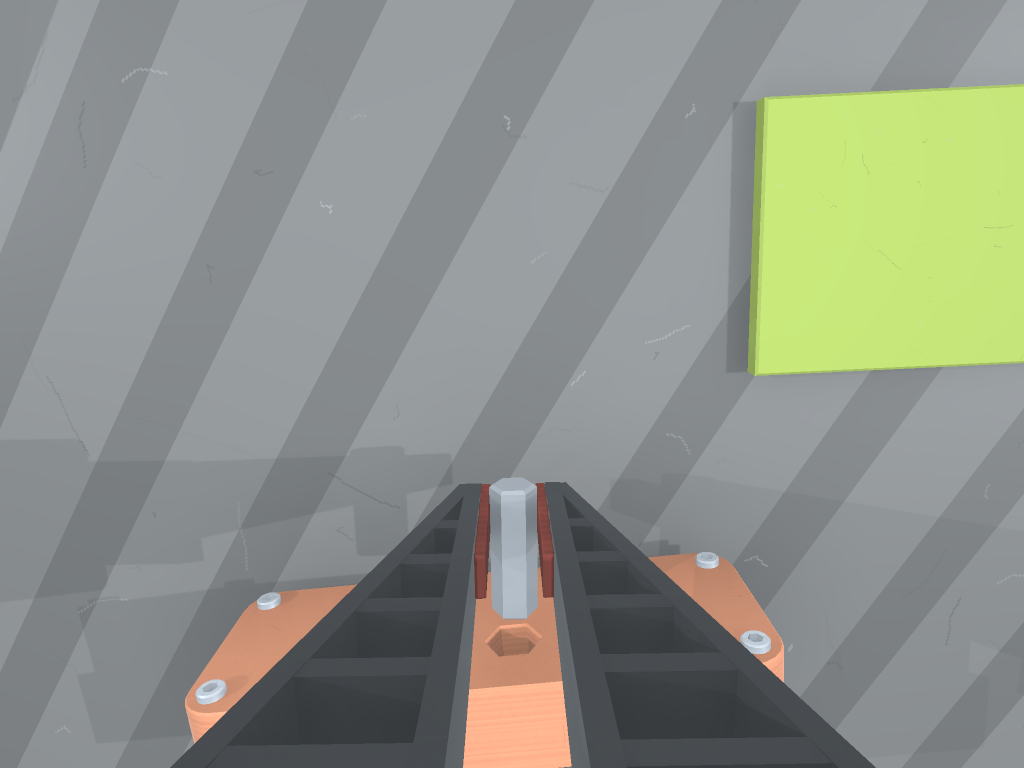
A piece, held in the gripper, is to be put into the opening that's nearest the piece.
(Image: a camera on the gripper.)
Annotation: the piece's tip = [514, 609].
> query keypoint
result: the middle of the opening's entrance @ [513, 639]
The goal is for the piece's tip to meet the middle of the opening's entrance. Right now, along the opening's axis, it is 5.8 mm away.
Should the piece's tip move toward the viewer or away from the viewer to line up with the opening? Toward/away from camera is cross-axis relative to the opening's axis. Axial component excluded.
Toward

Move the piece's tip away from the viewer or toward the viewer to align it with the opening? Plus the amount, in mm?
Toward, 1.2 mm

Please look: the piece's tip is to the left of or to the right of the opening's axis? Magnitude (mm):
Right, 0.9 mm

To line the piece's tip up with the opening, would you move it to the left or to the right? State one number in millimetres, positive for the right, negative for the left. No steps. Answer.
-0.9

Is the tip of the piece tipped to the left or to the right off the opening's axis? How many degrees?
Left, 5 degrees

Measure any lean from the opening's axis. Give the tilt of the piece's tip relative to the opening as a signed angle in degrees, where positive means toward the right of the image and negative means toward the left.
-5°
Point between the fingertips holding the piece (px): [513, 500]
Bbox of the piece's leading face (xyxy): [496, 600, 533, 619]
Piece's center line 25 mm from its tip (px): [513, 493]
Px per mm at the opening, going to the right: 5.0
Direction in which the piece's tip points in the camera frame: [0.01, 0.97, 0.22]
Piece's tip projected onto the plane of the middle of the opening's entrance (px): [517, 635]
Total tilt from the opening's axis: 5 degrees
